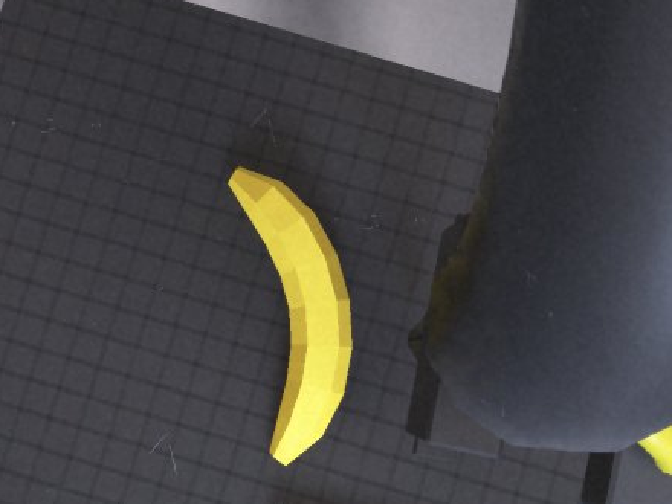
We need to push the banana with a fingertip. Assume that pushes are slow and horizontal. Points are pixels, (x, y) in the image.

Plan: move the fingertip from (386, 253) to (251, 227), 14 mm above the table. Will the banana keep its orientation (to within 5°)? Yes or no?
No
